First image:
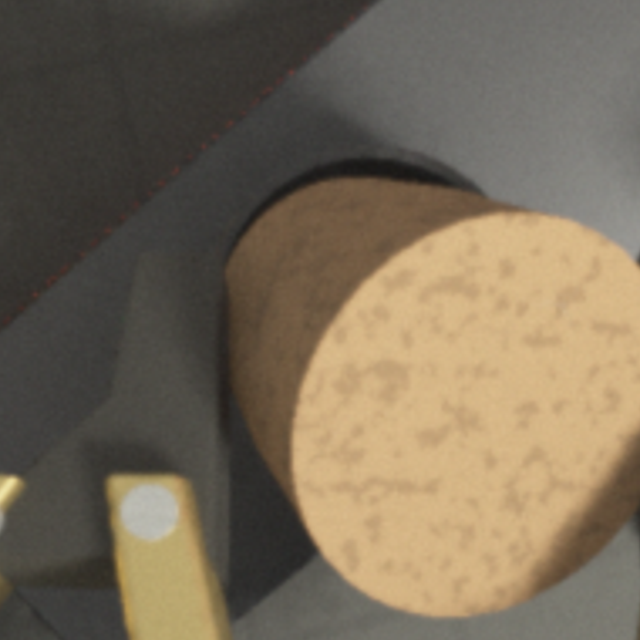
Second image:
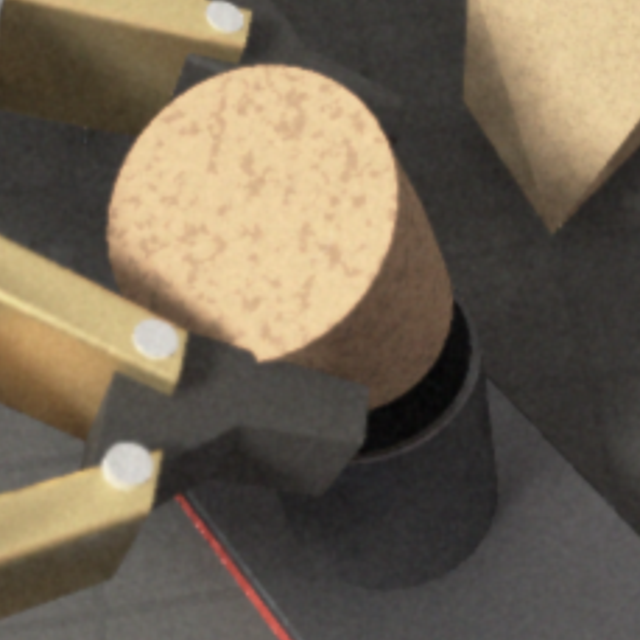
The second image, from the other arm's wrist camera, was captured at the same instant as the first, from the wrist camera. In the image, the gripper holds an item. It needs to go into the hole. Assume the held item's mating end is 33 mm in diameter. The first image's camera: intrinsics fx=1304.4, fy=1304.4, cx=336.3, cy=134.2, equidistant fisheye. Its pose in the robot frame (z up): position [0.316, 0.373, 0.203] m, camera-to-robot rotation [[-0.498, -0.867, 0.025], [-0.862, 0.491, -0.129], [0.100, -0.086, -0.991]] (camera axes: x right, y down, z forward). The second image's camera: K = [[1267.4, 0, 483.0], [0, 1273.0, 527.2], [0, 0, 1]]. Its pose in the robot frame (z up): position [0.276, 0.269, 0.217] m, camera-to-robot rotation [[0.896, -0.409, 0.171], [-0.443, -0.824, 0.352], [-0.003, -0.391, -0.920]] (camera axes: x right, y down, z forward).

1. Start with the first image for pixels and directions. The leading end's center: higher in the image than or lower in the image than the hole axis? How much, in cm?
higher, 0.04 cm
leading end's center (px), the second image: (352, 310)
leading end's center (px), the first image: (347, 312)
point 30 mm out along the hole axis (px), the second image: (316, 207)
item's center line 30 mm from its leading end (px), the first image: (472, 405)
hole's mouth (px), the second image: (355, 353)
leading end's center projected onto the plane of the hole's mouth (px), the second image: (359, 339)
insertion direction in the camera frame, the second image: [0.07, 0.47, 0.88]
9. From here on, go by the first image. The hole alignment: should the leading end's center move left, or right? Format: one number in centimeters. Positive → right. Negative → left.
0.25
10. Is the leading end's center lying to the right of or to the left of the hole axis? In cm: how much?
left, 0.25 cm
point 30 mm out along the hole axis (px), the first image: (384, 349)
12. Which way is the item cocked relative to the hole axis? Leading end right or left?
left
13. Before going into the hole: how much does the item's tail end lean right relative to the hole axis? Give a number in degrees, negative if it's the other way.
19
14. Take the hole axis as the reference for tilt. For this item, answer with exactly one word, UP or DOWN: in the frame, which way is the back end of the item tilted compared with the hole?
DOWN
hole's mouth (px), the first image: (369, 308)
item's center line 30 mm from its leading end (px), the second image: (265, 228)
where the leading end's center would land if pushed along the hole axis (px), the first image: (346, 305)
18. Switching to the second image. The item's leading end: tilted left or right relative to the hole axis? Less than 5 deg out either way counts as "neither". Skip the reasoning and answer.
right
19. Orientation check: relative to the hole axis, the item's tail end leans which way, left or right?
left
